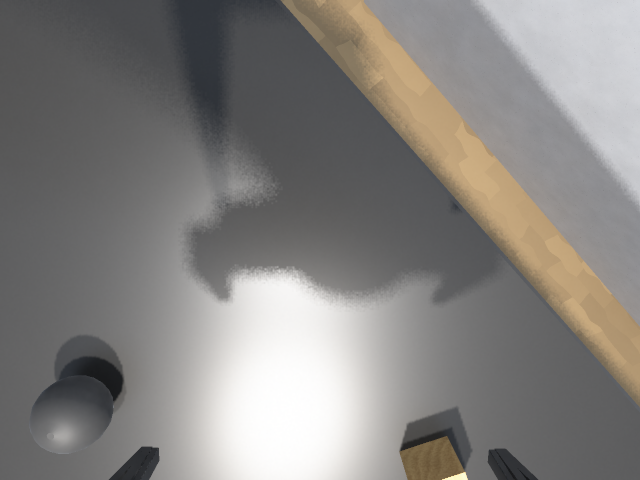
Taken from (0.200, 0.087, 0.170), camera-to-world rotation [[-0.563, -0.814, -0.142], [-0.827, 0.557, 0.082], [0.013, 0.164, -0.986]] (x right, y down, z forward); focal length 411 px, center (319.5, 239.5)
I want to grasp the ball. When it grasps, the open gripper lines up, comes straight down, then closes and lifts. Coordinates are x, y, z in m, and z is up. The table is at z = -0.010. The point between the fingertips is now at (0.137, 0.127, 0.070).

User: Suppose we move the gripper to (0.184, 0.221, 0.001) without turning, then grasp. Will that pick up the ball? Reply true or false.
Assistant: false
